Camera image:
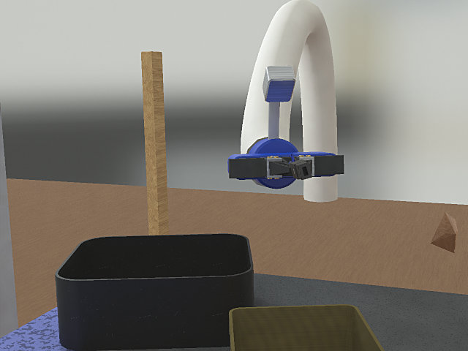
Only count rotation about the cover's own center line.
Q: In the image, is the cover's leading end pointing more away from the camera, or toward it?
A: toward

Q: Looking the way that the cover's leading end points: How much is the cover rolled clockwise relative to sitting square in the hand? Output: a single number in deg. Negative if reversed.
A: 14
